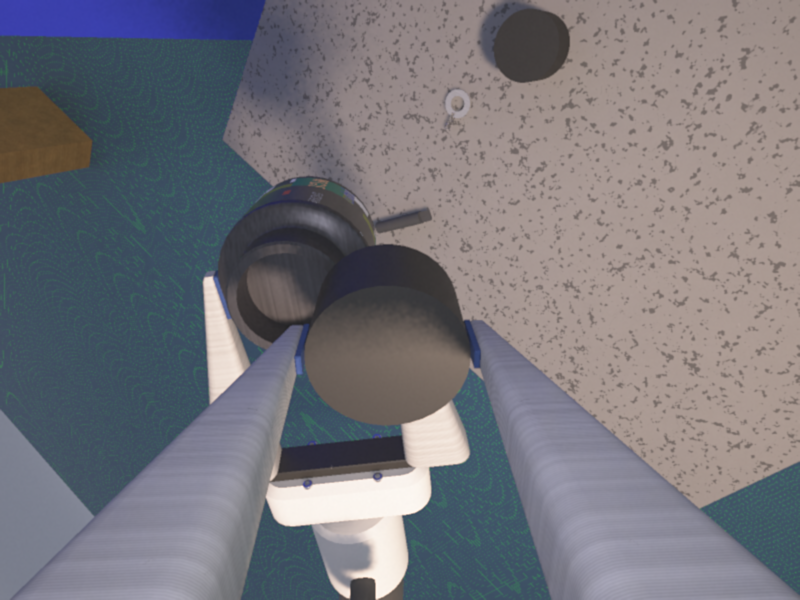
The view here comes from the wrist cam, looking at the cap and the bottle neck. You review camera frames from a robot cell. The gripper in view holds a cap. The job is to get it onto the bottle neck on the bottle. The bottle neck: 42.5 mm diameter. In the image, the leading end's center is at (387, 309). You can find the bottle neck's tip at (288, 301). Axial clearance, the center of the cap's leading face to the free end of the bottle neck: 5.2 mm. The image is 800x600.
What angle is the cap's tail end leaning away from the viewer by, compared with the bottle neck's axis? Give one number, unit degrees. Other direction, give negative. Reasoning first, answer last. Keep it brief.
If it were straight, the cap would be seen about 25° from end-on
It's seen about 28° from end-on
Its tail end leans 28 - 25 = 3° away from the viewer, so its leading end points toward the viewer
So: 3

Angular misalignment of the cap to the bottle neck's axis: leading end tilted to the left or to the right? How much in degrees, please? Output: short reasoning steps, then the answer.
Leading end at (387, 309)
30 mm back along its center line: (387, 359)
If it were straight, that would be at (389, 355)
The difference has a component of 0.2 px to the left
At about 3.55 px/mm, that's 0.2 / 3.55 = 0.1 mm
Its tail end leans asin(0.1 / 30) = 0° that way
So: 0°

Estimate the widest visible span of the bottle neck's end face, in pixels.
122

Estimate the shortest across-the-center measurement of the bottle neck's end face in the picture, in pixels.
107

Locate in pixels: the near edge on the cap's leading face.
(402, 245)

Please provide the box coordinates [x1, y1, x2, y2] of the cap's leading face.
[317, 243, 457, 367]

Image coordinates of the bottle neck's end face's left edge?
(227, 291)

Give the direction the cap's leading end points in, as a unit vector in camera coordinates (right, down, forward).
[-0.02, -0.45, 0.89]

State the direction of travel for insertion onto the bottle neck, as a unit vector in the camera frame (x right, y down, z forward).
[-0.03, -0.41, 0.91]

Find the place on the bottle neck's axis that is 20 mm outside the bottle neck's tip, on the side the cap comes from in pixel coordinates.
(277, 328)

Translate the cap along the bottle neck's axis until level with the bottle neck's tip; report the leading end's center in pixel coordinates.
(387, 302)

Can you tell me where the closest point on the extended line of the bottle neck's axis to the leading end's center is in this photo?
(285, 308)

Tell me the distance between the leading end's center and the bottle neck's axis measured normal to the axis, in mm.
33.6
